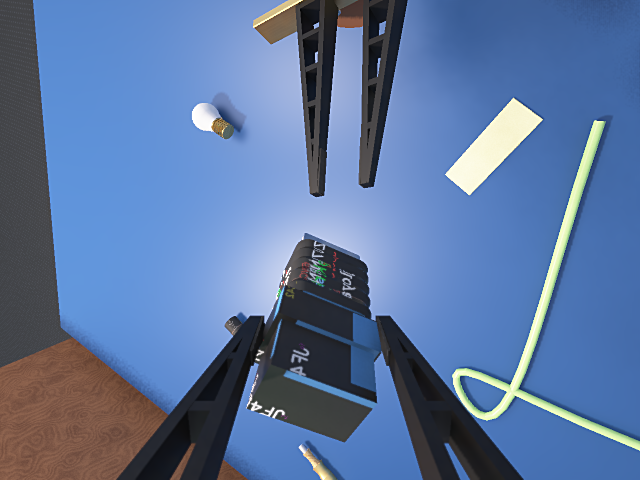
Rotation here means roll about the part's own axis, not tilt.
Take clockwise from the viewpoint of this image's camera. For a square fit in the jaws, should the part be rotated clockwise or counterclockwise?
Counterclockwise
